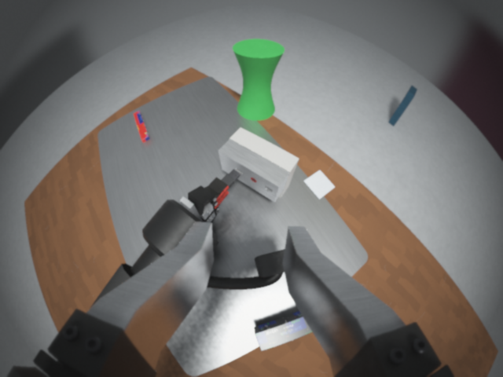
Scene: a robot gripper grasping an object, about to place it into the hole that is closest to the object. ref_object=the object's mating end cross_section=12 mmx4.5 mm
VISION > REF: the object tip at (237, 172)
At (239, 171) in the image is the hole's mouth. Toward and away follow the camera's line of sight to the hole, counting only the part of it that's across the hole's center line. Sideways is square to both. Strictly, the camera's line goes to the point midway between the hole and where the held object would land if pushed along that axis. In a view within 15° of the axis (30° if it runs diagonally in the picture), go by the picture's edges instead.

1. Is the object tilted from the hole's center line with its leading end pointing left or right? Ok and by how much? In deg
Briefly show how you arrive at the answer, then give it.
Leading end at (237, 172)
20 mm back along its center line: (226, 182)
If it were straight, that would be at (227, 183)
The difference has a component of 1.3 px left
At about 0.77 px/mm, that's 1.3 / 0.77 = 1.7 mm
Its tail end leans asin(1.7 / 20) = 5° that way, so its leading end points right
=> right, 5°
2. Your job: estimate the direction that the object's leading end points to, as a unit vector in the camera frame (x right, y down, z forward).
[0.64, -0.68, 0.35]
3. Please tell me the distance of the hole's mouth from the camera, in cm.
27.1 cm
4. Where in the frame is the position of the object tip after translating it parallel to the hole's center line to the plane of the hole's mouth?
(239, 169)
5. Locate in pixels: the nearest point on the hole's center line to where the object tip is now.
(237, 174)
